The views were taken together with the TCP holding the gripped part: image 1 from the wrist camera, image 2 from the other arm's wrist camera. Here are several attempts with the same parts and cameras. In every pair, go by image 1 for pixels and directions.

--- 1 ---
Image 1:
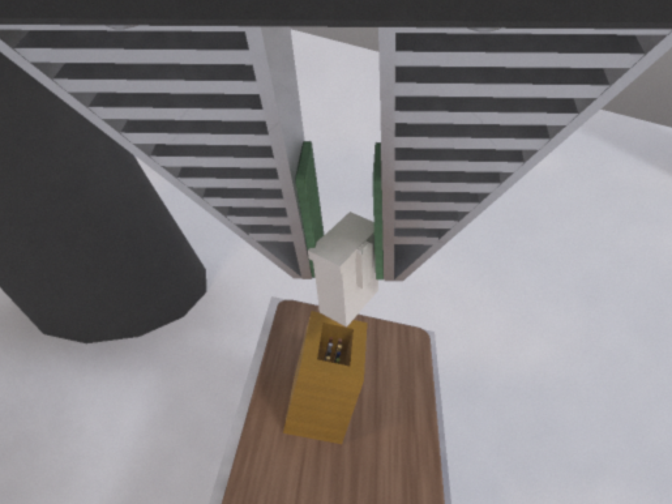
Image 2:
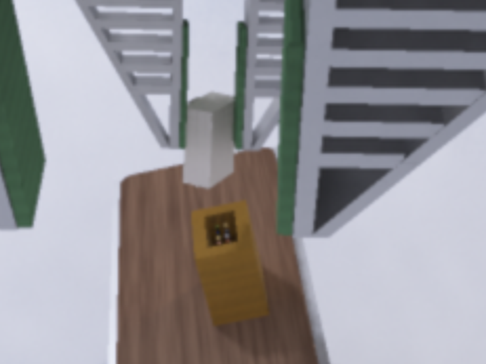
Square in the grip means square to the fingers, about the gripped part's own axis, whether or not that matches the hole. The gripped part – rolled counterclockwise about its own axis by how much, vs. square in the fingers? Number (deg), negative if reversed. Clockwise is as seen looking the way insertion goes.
-31

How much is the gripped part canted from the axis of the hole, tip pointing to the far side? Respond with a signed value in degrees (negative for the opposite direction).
13

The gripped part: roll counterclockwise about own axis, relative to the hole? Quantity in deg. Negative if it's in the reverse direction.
-31

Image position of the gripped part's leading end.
(349, 302)

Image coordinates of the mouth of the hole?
(336, 343)

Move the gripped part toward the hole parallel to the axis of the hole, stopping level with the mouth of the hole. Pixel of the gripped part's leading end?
(335, 349)

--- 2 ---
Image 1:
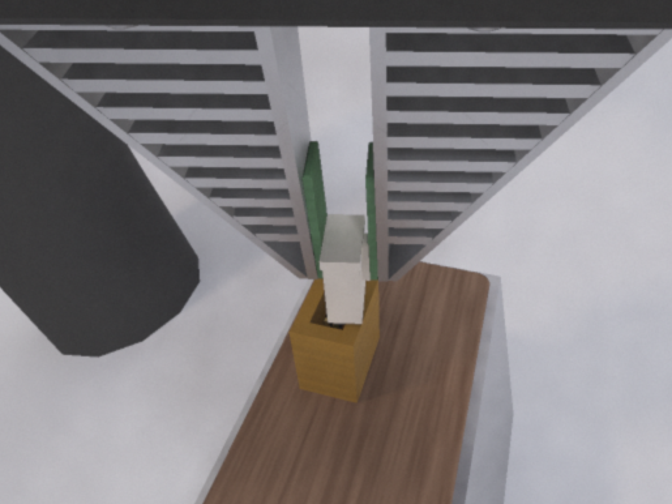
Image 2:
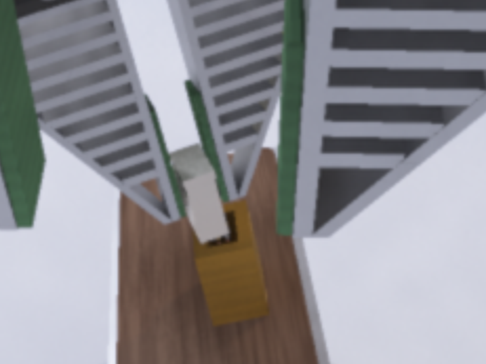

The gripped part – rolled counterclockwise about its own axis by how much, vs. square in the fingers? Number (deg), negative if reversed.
0

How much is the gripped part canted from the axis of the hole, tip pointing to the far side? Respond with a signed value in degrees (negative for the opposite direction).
0

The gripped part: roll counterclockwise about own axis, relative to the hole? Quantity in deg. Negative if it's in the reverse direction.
13

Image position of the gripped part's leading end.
(347, 302)

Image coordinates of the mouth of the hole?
(335, 304)

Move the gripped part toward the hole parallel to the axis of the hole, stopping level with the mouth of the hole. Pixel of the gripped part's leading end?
(347, 307)

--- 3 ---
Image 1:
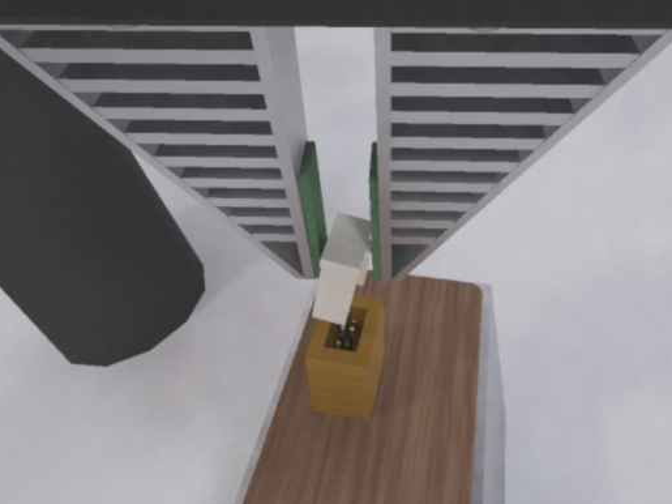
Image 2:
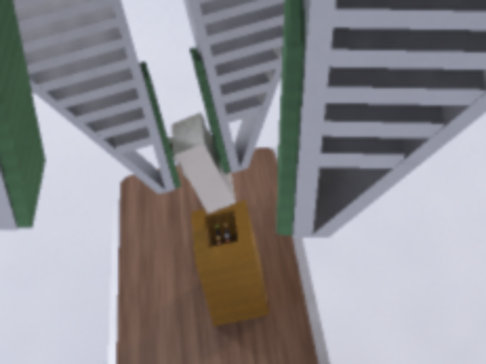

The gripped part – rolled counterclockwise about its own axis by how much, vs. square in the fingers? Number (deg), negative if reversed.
-8

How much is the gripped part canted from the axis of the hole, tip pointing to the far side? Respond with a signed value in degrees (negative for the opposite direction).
3

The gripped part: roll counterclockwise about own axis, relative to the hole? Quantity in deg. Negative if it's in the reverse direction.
0

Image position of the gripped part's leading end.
(334, 300)

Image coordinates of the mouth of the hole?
(346, 327)

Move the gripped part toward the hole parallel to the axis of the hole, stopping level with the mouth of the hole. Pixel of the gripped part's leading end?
(337, 328)

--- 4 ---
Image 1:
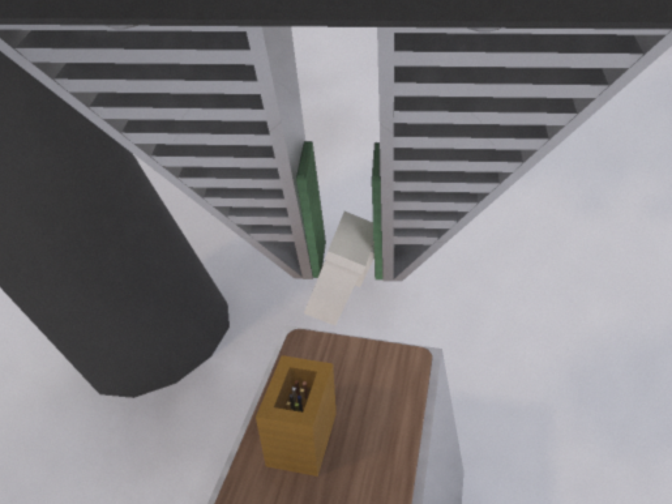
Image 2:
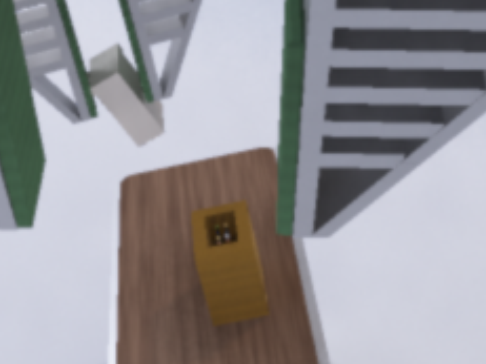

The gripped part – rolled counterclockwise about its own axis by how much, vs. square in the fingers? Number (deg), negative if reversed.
-8

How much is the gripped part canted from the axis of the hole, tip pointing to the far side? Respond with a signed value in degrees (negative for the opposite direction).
6

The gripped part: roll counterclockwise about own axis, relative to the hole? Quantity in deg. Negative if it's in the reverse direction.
0

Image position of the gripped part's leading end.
(326, 301)

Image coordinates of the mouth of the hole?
(296, 388)

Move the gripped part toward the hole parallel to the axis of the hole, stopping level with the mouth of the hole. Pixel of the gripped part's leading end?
(332, 395)
